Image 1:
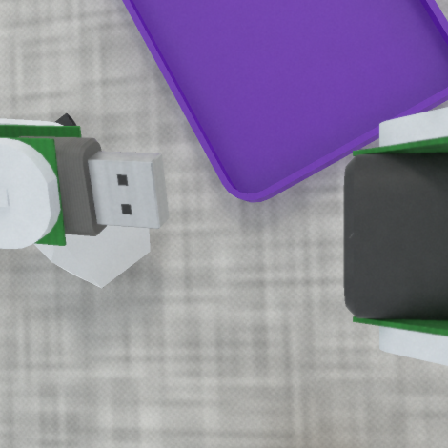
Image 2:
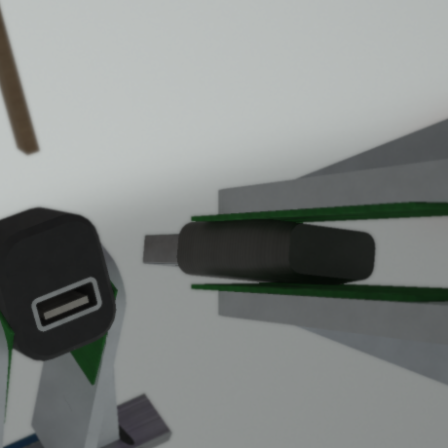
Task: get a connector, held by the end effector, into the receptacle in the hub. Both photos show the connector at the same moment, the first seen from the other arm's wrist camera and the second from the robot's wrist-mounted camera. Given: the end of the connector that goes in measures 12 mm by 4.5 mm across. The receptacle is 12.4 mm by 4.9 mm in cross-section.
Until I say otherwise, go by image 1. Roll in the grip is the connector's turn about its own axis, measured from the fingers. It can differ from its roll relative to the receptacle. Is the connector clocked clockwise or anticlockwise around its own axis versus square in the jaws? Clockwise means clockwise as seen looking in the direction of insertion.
Clockwise
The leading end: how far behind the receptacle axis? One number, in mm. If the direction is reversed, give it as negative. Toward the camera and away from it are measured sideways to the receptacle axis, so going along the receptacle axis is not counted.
+12.7
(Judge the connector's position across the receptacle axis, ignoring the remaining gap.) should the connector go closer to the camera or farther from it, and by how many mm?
closer to the camera, 12.7 mm
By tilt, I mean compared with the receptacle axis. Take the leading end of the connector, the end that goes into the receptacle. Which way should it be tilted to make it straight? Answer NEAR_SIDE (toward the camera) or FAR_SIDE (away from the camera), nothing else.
FAR_SIDE
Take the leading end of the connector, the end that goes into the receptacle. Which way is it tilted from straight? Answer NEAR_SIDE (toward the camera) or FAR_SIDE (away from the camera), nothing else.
NEAR_SIDE
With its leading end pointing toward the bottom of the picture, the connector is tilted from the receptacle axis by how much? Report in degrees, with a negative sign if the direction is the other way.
+4
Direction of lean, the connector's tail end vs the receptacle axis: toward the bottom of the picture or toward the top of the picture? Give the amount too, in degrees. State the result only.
Up, 4°
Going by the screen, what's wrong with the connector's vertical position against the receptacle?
It's high
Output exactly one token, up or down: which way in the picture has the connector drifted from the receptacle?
up
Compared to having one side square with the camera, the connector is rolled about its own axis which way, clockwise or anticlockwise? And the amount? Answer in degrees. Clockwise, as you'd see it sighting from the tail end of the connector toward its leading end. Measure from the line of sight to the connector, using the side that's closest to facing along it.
Clockwise, 24°
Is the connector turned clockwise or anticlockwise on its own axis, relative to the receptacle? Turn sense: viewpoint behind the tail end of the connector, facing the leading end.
Clockwise
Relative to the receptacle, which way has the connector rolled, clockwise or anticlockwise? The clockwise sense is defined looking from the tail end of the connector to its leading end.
Clockwise
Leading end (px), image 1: (161, 191)
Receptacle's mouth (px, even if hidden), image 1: (348, 233)
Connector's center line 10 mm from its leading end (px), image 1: (107, 188)
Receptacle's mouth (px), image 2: (67, 304)
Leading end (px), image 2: (175, 252)
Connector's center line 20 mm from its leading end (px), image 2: (261, 252)
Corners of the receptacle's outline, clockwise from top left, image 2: (35, 303), (91, 281), (98, 304), (41, 327)
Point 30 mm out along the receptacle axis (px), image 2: (151, 339)
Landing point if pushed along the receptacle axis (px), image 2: (83, 230)
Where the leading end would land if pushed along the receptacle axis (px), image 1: (355, 187)
